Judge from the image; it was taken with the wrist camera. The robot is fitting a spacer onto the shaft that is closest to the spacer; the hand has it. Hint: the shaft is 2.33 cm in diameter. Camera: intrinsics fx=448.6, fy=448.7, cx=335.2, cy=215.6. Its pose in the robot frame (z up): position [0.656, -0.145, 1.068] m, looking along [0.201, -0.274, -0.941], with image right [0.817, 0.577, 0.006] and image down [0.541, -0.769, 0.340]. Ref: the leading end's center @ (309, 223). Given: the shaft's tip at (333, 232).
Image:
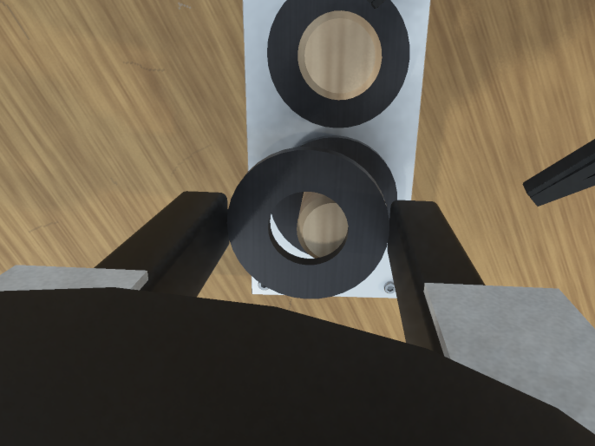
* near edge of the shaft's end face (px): (335, 203)
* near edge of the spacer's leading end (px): (313, 146)
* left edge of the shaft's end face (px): (302, 230)
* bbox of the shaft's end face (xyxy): [302, 203, 364, 260]
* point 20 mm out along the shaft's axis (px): (333, 260)
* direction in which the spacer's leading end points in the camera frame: [0.02, -0.38, 0.92]

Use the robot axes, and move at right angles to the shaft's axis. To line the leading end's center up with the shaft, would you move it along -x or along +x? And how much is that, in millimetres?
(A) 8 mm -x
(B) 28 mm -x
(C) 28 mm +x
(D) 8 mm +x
D

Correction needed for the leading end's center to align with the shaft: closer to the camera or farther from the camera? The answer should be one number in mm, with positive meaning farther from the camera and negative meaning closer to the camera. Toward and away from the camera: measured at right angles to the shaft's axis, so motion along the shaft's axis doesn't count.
+3

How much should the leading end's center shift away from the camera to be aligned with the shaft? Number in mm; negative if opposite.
+3

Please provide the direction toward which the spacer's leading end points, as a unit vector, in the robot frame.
[0.00, 0.05, -1.00]

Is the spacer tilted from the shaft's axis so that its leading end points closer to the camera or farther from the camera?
closer

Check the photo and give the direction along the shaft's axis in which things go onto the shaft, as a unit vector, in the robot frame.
[0.00, 0.00, -1.00]

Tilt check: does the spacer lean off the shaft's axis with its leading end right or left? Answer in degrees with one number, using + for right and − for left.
+1
